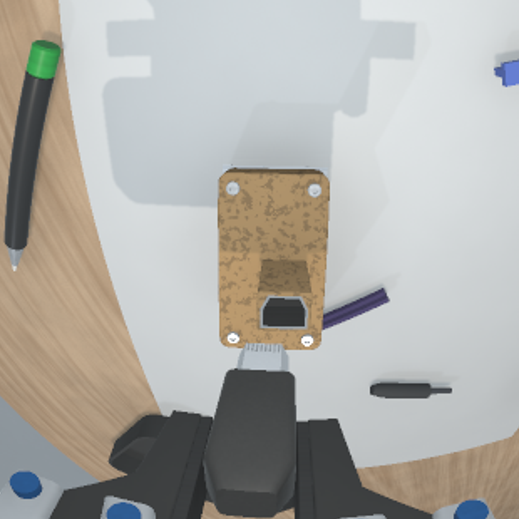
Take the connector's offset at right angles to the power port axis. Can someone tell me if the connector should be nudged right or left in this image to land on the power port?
It should be nudged right.
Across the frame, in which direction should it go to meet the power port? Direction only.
right
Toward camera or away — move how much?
2.4 mm toward the camera.
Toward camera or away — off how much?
2.4 mm away from the camera.
